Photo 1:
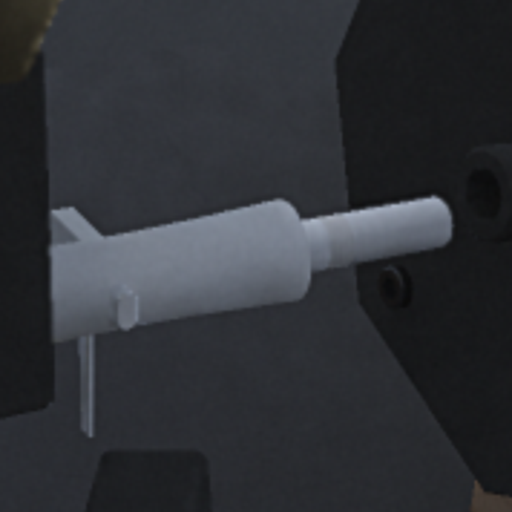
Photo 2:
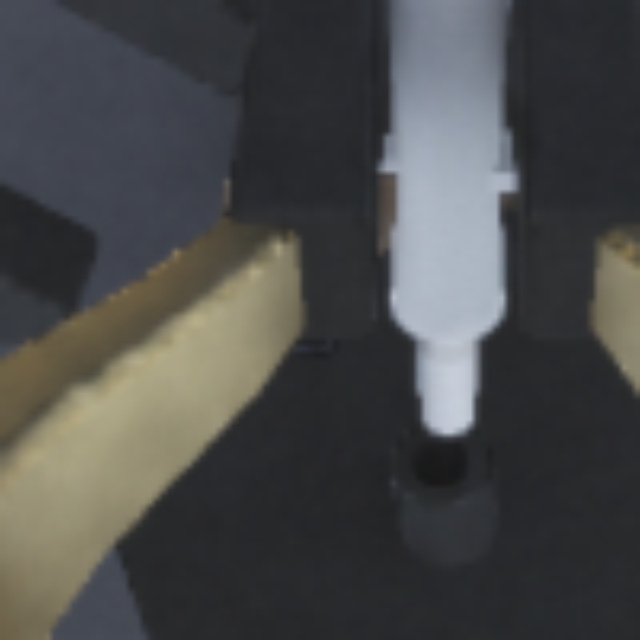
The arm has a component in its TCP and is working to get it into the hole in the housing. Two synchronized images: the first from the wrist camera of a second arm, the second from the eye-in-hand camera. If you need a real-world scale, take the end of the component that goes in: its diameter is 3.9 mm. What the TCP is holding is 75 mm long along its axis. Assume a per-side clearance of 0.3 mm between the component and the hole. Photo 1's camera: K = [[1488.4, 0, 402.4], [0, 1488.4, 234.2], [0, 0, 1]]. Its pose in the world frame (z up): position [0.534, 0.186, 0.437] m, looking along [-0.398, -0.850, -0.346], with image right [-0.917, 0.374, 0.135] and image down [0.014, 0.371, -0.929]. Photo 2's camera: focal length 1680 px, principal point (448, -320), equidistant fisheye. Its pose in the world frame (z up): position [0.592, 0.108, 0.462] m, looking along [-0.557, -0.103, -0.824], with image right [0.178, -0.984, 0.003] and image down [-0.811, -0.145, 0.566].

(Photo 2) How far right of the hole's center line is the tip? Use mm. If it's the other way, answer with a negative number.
+1.0

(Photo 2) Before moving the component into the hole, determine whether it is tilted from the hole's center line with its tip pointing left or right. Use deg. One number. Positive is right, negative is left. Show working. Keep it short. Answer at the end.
Tip at (448, 414)
30 mm back along its center line: (448, 127)
If it were straight, that would be at (416, 160)
The difference has a component of 35.9 px right
At about 16.74 px/mm, that's 35.9 / 16.74 = 2.1 mm
Its rear end leans asin(2.1 / 30) = 4° that way, so its tip points left
So: -4

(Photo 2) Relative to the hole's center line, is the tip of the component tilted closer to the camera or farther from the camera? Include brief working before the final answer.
If it were straight, the component would be seen about 31° from end-on
It's seen about 35° from end-on
Its rear end leans 35 - 31 = 4° farther from the camera, so its tip points closer to the camera
So: closer

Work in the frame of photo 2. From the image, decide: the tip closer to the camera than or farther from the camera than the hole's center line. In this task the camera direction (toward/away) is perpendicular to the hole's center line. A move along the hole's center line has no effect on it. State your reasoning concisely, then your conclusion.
Photo 2: tip at (448, 414), hole at (441, 462)
Photo 1: tip at (439, 221), hole at (483, 195)
Let g be the gap along the axis, d the offset away from photo 2's camera, and s the offset to the right in photo 2
s ≈ 1.0 mm
In photo 2 it looks 3.5 mm out along the axis: 0.49 g + 0.87 d - 0.01 s = 3.5
In photo 1 it looks 3.6 mm out along the axis: 0.77 g + 0.19 d + 0.6 s = 3.6
Solving: g = 3.4 mm, d = 2.1 mm
So: farther
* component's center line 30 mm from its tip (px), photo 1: (69, 291)
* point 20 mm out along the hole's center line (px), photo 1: (264, 219)
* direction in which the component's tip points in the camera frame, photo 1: [0.85, -0.16, 0.51]
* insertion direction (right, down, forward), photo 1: [0.80, -0.10, 0.59]
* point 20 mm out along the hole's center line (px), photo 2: (420, 315)
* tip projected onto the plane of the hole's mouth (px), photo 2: (450, 437)
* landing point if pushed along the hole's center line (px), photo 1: (473, 217)
